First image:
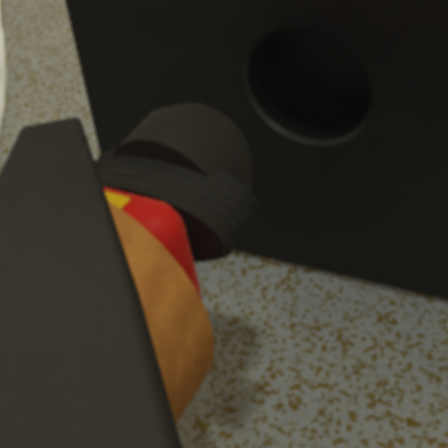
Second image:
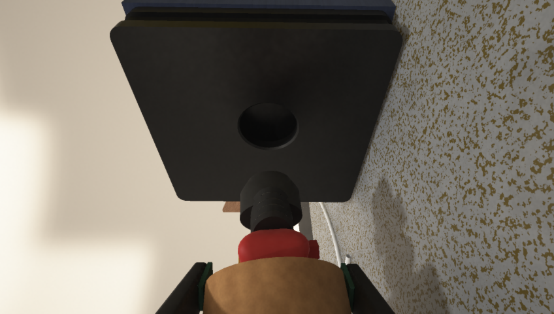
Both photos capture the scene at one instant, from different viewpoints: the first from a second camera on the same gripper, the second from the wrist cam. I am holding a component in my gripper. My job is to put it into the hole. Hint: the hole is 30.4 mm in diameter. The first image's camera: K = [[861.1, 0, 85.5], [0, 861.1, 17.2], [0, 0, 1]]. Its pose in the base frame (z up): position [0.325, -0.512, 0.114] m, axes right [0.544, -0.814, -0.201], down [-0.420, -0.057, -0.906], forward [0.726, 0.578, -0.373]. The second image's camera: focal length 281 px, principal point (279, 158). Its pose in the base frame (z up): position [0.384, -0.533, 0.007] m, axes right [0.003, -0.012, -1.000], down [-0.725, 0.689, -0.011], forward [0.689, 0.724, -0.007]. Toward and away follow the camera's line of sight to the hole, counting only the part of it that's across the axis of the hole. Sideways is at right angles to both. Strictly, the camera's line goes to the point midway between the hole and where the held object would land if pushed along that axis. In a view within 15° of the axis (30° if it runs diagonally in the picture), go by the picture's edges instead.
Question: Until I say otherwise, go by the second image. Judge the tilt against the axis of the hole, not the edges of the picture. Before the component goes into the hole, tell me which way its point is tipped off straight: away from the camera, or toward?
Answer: Toward
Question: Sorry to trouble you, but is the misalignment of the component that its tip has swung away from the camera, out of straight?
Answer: No
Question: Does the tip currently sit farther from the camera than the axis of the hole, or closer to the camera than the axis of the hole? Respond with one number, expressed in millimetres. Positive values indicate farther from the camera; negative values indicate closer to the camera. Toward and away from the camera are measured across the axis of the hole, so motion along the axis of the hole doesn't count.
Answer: 13.0
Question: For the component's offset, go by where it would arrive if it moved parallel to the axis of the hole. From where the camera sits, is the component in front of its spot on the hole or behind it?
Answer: behind
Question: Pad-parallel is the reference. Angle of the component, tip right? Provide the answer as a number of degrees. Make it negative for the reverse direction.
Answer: -5
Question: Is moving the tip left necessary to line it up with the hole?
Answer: yes
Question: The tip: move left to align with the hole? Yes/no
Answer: yes
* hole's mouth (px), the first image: (305, 87)
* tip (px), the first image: (207, 142)
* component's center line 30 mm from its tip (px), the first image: (137, 229)
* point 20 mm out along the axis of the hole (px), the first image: (272, 130)
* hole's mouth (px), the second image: (268, 128)
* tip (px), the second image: (269, 184)
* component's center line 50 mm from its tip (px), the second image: (275, 293)
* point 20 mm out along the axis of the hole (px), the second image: (267, 155)
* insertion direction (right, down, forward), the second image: [0.00, -0.72, 0.69]
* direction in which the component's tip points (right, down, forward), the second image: [-0.07, -0.76, 0.65]
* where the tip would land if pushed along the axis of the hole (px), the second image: (270, 146)
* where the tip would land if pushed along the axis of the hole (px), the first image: (254, 85)
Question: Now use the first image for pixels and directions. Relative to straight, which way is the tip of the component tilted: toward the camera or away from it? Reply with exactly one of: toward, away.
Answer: toward
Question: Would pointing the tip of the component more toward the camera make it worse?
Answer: Yes
